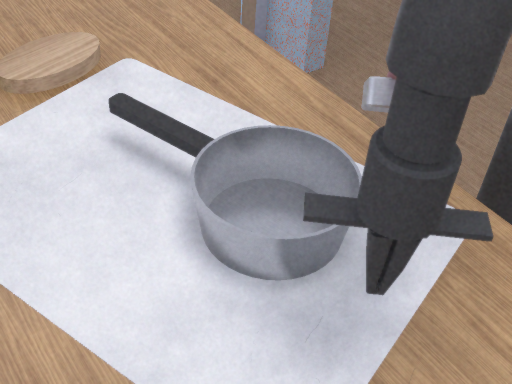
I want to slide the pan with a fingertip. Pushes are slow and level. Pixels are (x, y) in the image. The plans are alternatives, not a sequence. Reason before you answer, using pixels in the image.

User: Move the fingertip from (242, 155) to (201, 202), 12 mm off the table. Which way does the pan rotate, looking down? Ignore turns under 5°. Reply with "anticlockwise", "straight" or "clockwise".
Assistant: Center of mass: (267, 204)
Looking along the push, its line passes 65 mm right of the center of mass.
Pushing on the right turns it counterclockwise.
Answer: anticlockwise

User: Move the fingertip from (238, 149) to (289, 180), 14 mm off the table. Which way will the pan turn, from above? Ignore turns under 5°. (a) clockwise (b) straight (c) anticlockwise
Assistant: Center of mass: (267, 204)
Looking along the push, its line passes 53 mm left of the center of mass.
Pushing on the left turns it clockwise.
Answer: a
